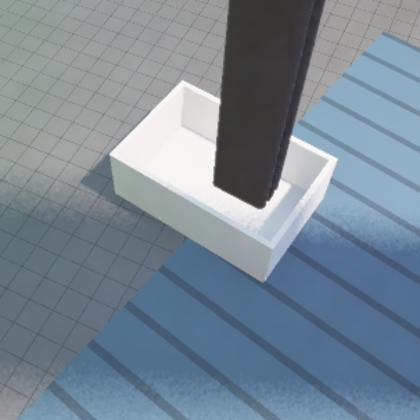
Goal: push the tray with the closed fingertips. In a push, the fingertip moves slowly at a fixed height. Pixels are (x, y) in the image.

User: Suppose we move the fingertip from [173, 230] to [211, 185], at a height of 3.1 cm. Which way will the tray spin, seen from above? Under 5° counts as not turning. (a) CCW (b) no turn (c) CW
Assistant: b
